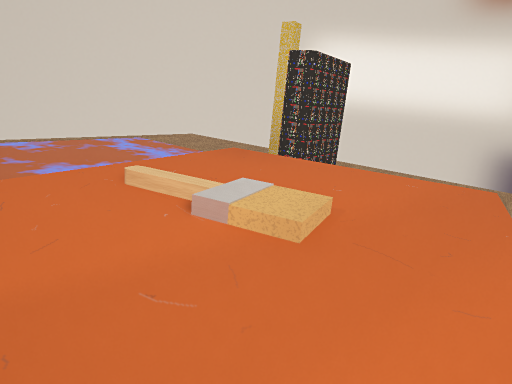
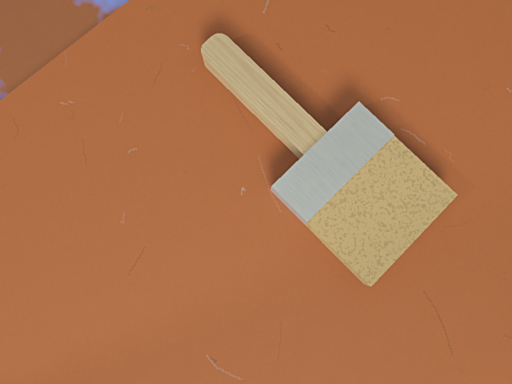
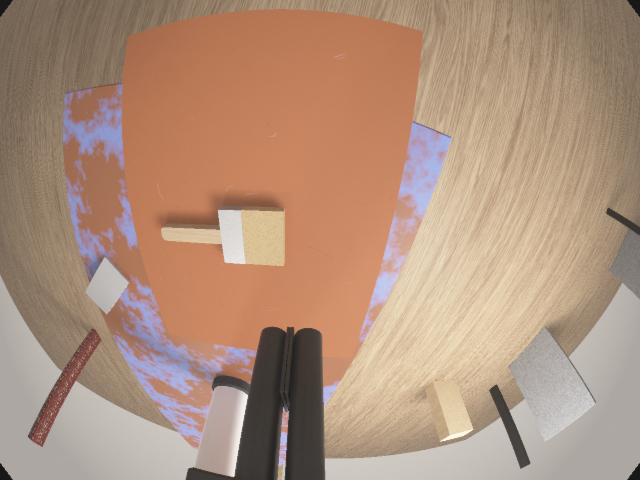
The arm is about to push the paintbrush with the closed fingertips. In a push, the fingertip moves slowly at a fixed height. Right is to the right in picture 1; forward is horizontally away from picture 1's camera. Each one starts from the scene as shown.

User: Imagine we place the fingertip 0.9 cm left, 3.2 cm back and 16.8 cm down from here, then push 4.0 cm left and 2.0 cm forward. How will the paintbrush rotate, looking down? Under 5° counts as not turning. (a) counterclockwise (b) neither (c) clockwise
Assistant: b

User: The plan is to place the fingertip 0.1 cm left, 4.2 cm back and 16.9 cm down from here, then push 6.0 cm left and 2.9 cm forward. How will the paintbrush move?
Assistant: It slides along with almost no turn.

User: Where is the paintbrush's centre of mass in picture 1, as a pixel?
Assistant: (234, 197)

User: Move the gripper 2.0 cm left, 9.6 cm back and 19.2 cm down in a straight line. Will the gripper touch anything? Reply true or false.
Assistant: true

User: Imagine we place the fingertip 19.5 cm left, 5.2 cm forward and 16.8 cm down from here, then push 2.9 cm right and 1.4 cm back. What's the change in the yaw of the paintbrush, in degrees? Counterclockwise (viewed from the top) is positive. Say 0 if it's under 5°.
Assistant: 0

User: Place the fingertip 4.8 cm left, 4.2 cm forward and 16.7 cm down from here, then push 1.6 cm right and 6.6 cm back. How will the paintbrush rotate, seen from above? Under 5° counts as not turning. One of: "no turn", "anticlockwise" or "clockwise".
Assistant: clockwise
